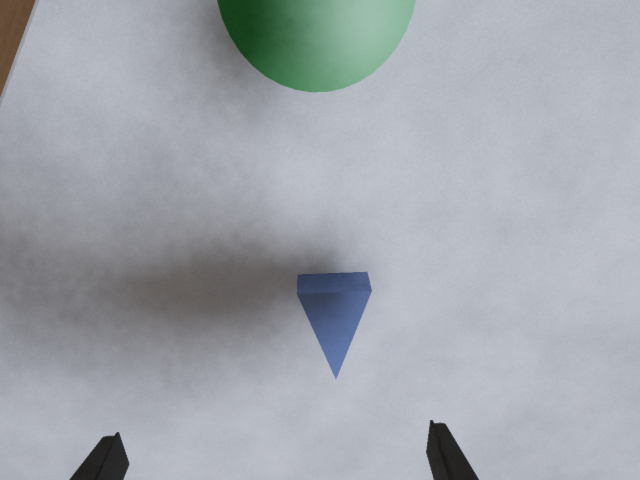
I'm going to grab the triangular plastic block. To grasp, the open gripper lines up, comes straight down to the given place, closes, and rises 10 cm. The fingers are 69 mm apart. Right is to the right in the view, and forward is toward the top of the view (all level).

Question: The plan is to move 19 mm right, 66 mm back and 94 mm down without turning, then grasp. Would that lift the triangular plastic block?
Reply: Yes.

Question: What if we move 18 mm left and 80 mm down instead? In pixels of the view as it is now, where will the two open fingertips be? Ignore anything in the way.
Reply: [156, 270] and [332, 264]
